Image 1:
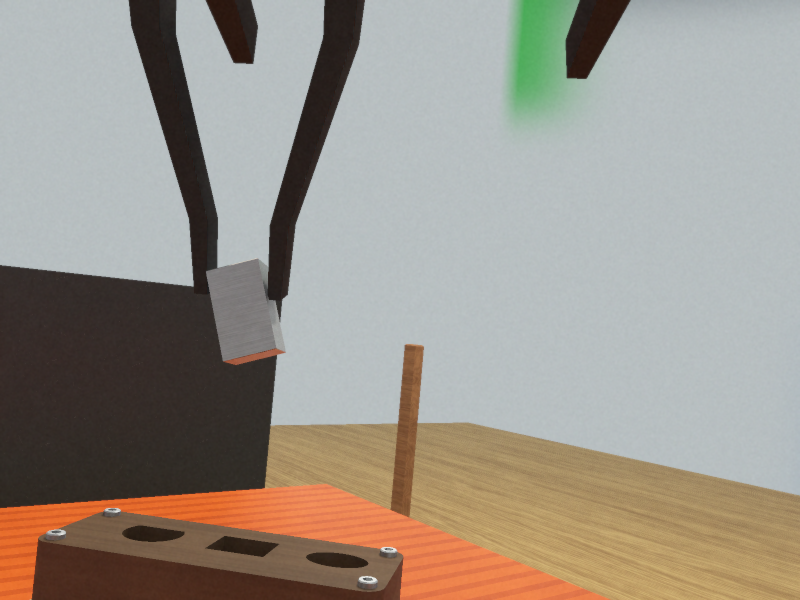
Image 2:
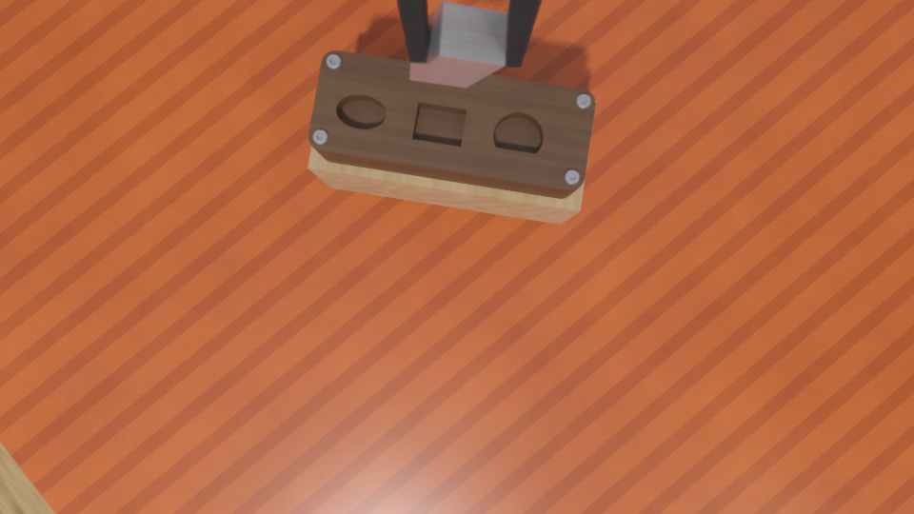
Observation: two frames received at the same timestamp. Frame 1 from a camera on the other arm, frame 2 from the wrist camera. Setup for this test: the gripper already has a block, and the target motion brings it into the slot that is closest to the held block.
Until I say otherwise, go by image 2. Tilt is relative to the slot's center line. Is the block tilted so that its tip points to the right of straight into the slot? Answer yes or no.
no
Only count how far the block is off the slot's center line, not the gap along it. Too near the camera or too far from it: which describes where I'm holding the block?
Too far from it.
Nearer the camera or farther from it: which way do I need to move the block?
Nearer the camera.
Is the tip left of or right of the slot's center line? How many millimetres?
1.7 mm right
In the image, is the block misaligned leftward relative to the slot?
No
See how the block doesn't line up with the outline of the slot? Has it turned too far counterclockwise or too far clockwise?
counterclockwise
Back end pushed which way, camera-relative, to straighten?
Away from the camera.
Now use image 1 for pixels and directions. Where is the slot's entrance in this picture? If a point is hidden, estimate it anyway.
[243, 546]
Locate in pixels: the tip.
[255, 357]
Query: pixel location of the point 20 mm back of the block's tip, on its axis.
[244, 301]
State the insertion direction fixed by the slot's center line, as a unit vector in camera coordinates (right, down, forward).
[-0.09, 1.00, -0.04]
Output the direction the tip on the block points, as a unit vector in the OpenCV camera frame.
[0.23, 0.96, -0.18]
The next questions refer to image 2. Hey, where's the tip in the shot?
[439, 61]
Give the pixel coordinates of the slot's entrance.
[439, 124]
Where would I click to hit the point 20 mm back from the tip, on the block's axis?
[459, 45]
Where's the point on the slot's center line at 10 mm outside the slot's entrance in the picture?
[439, 117]
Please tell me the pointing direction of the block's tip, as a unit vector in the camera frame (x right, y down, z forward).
[-0.32, -0.08, 0.95]
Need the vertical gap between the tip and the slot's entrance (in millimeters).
65.1
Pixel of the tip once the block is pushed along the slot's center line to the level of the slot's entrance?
[443, 120]
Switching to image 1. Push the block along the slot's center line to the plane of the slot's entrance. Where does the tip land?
[237, 547]
